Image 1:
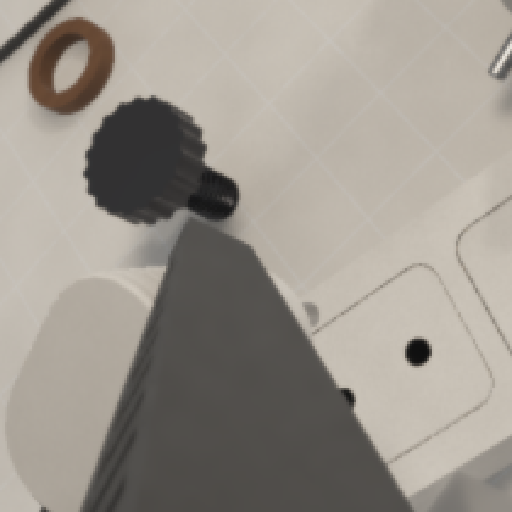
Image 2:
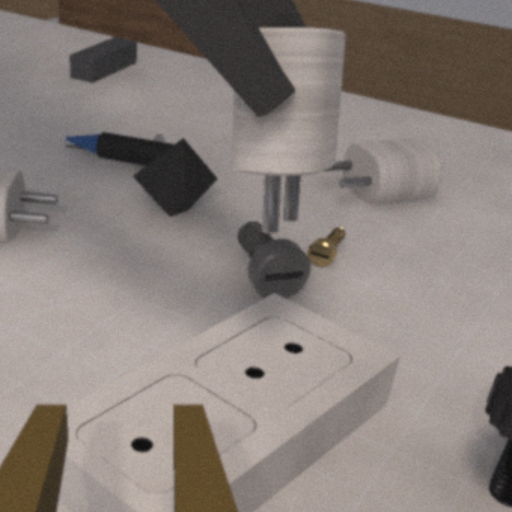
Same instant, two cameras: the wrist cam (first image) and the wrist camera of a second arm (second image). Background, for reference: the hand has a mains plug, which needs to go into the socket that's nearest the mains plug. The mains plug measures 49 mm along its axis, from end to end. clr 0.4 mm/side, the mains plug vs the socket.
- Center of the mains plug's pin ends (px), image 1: [282, 360]
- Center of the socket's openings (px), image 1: [379, 377]
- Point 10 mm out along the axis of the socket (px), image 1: [357, 369]
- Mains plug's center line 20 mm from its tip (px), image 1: [212, 375]
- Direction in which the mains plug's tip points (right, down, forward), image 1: [0.56, -0.13, 0.82]
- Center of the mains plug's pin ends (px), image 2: [280, 226]
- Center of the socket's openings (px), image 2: [274, 360]
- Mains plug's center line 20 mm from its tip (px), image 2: [285, 151]
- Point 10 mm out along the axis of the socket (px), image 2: [279, 332]
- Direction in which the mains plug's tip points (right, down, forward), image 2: [-0.01, 0.94, 0.35]
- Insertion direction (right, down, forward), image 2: [-0.05, 0.80, 0.59]
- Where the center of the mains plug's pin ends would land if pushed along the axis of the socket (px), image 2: [261, 353]
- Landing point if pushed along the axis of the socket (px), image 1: [390, 397]
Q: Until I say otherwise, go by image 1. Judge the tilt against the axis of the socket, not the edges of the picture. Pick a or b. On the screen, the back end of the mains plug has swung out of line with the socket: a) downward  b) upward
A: a
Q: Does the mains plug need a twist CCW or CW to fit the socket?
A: It needs a 19.6° twist CW.
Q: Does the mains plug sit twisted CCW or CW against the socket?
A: It sits twisted 19.6° CCW.
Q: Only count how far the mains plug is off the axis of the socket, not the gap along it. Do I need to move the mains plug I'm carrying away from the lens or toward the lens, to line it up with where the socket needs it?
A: I need to move it away from the lens.
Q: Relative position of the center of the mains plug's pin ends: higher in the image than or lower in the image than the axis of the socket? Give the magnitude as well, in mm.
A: 3.0 mm lower
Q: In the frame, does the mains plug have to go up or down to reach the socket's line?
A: It has to go up in the frame.
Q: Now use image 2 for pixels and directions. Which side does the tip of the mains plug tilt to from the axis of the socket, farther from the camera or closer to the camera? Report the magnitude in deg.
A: 15.1° closer
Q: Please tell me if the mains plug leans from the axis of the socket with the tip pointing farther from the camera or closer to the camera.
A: Closer
